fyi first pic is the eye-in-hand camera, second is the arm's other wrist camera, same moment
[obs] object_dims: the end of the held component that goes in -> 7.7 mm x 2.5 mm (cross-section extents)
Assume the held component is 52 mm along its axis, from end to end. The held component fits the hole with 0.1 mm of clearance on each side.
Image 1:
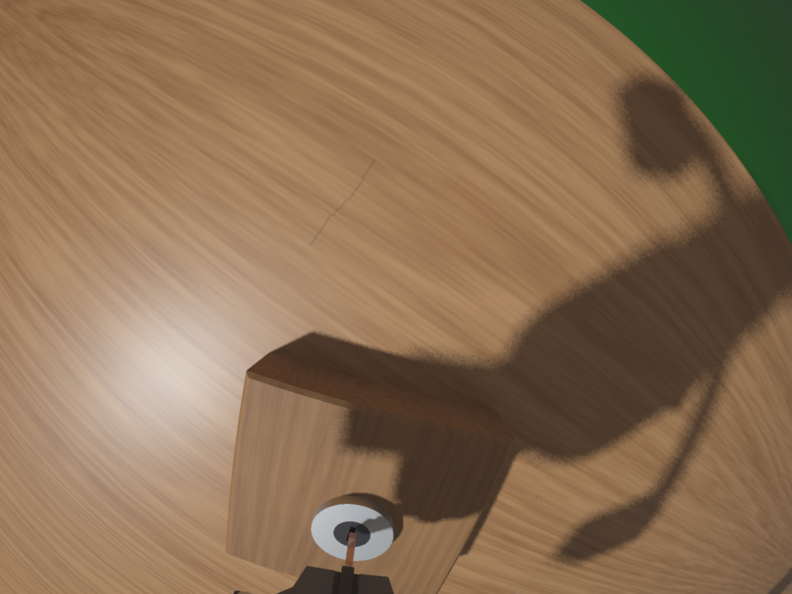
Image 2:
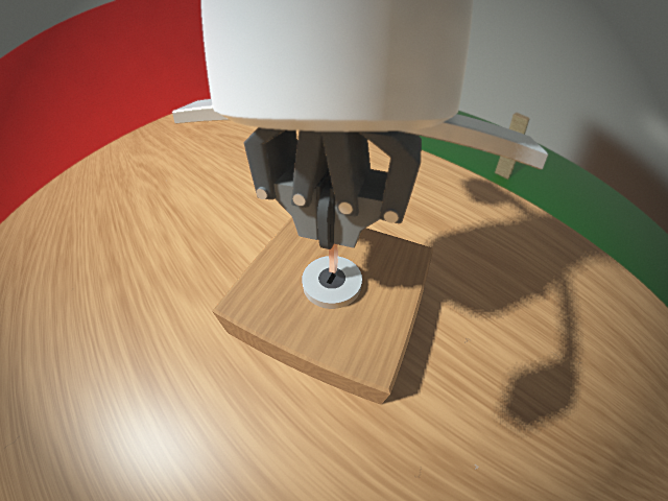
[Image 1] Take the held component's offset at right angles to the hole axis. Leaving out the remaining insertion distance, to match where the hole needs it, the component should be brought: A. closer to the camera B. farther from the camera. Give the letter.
B

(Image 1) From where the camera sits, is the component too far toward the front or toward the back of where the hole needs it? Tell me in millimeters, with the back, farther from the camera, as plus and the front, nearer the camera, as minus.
-2.6 mm

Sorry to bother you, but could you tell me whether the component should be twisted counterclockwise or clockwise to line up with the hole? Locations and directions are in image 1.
Clockwise

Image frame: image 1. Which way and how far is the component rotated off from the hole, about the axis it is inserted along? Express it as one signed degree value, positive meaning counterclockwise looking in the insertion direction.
+7°
